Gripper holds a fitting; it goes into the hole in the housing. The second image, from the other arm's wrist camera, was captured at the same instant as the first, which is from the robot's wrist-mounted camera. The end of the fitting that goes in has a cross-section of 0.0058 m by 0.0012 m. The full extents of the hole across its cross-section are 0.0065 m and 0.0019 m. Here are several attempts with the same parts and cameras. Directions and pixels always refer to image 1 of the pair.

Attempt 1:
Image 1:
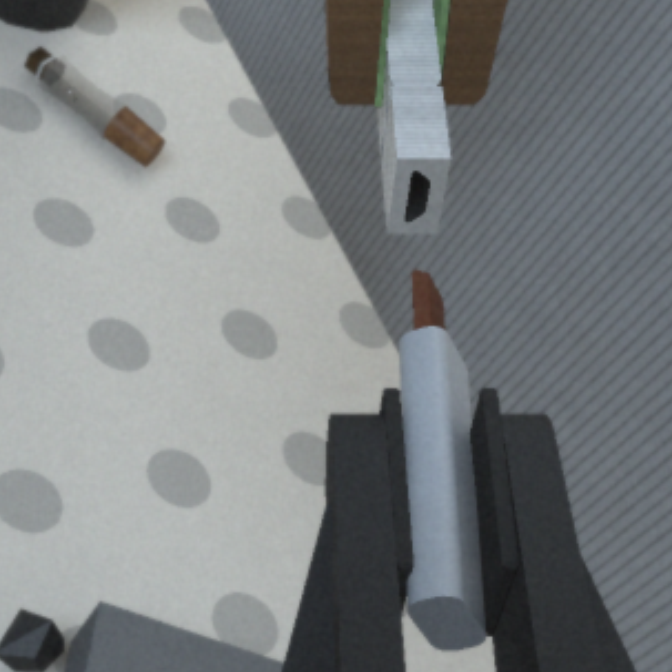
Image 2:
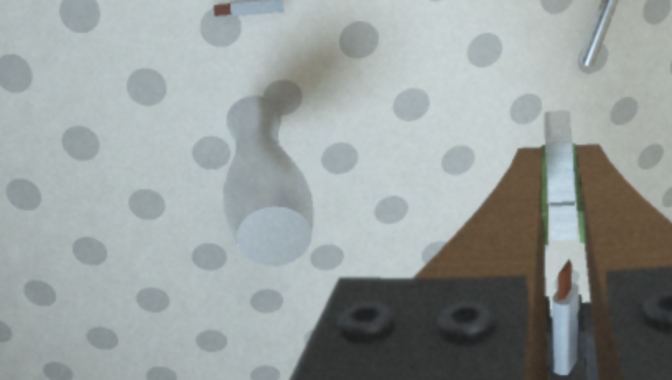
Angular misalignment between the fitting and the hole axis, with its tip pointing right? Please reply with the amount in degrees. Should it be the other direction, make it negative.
2

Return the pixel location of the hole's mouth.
(417, 197)

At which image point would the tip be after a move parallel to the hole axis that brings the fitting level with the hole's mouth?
(419, 187)

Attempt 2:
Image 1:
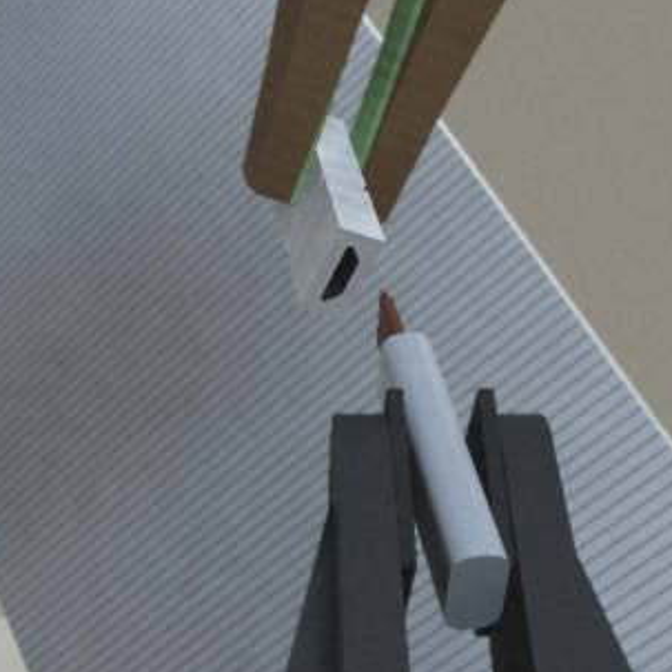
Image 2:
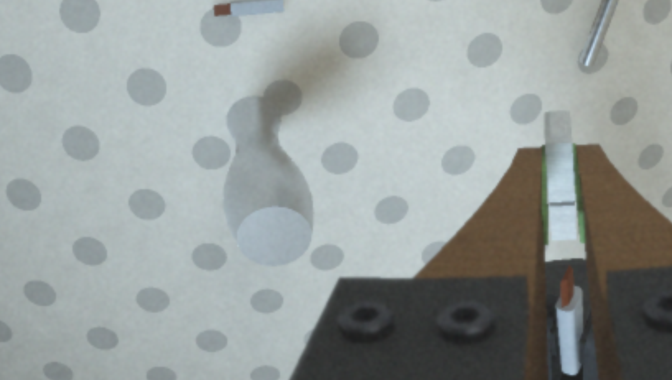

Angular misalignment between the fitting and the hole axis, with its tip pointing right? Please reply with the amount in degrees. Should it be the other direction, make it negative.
0

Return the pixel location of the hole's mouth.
(342, 275)

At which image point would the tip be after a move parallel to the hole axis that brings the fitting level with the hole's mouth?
(361, 243)

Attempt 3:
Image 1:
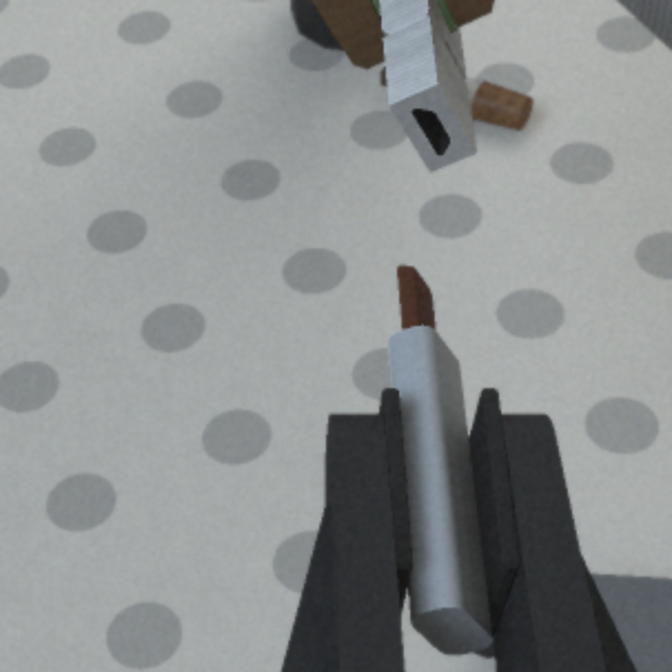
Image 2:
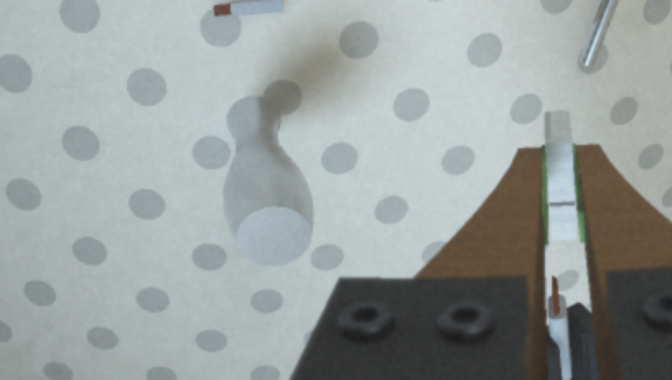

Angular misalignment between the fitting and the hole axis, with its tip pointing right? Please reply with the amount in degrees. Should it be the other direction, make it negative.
0

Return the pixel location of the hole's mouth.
(433, 130)

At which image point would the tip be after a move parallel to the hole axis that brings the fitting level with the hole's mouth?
(403, 134)

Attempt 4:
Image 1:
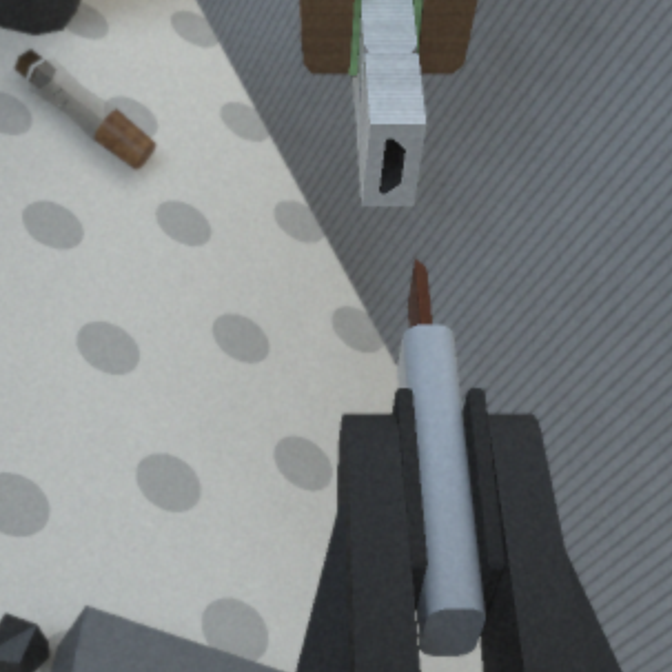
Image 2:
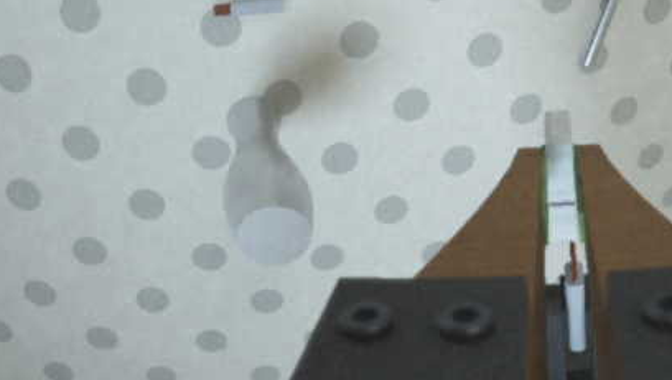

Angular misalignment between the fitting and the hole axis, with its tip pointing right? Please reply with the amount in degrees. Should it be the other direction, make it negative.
0

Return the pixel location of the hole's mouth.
(392, 166)

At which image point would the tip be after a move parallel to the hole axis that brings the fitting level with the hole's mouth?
(408, 189)
